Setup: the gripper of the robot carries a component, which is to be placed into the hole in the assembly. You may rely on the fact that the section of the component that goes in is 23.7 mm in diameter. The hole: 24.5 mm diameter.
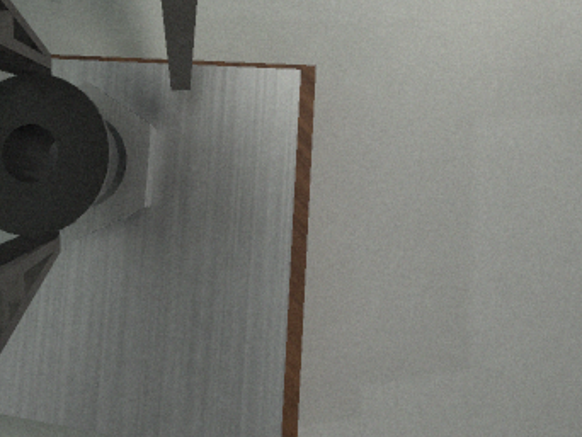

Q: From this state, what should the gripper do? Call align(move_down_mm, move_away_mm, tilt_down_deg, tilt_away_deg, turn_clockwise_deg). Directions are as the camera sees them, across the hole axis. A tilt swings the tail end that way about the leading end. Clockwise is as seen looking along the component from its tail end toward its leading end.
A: align(0.0, -0.3, 0, 0, 0)
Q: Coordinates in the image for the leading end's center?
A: (70, 158)
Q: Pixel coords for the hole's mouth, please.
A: (79, 159)
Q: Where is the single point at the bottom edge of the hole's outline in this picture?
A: (73, 208)
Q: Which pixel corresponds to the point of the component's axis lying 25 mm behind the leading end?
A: (35, 154)
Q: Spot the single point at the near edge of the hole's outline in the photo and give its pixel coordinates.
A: (126, 166)
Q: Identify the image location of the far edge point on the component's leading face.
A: (25, 152)
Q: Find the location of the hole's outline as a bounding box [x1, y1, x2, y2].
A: [33, 112, 126, 208]
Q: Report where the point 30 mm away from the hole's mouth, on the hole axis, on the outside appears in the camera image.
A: (40, 154)
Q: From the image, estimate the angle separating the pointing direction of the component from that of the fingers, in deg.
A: 4°
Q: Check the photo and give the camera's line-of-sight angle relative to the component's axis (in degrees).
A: 16°
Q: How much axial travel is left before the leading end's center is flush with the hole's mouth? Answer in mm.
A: 7 mm
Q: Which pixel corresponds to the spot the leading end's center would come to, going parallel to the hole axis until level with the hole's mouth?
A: (78, 159)
